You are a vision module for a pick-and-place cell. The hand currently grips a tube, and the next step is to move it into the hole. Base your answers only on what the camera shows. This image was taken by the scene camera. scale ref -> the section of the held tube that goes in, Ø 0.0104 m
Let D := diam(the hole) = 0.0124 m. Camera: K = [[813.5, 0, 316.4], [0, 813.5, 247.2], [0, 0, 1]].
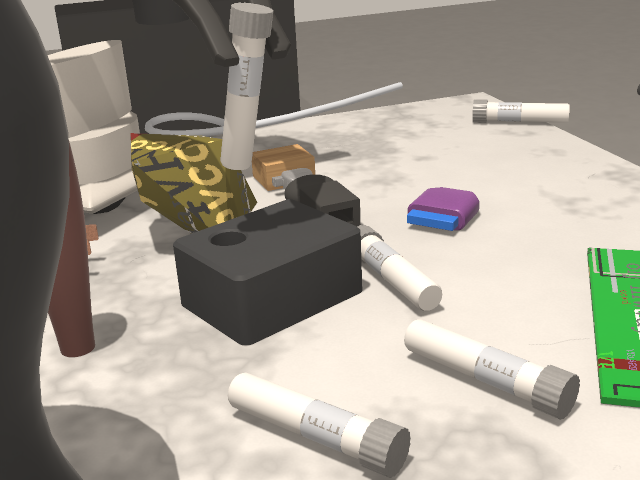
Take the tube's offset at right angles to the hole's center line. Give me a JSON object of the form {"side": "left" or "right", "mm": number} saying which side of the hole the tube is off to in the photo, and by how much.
{"side": "right", "mm": 5}

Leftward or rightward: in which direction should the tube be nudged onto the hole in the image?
Leftward

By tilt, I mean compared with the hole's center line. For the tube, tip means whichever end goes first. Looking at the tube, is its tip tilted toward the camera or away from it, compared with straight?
away

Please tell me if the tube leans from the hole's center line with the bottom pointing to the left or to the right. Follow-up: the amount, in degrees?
11° left

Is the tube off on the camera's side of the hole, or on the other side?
the other side

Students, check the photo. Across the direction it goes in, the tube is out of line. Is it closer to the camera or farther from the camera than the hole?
Farther

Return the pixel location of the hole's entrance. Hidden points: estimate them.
(228, 237)

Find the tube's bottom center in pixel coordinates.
(235, 164)

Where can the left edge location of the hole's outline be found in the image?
(210, 238)

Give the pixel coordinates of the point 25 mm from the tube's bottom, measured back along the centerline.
(243, 92)

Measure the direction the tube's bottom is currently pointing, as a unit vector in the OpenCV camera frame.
[-0.14, 0.87, 0.47]

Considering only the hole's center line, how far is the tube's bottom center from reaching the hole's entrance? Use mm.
25 mm

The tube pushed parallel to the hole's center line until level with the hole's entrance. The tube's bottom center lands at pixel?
(242, 231)
